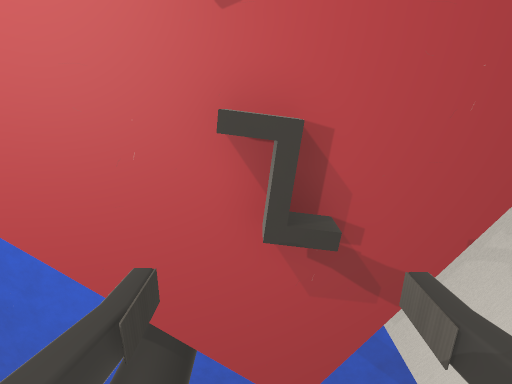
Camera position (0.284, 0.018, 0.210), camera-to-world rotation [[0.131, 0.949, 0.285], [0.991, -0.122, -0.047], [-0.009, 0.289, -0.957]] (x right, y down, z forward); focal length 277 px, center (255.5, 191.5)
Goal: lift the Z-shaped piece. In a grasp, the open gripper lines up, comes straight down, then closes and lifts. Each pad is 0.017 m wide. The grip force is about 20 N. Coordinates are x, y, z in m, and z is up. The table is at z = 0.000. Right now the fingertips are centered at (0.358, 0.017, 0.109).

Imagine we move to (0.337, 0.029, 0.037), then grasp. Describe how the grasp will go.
The fingers miss it, and close on air.

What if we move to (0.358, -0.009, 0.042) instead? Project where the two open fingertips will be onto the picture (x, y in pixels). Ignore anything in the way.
(154, 228) and (312, 230)

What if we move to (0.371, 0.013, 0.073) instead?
(178, 267) and (363, 269)

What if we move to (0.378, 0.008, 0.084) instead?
(164, 291) and (360, 294)

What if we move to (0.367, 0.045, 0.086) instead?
(230, 267) and (434, 270)
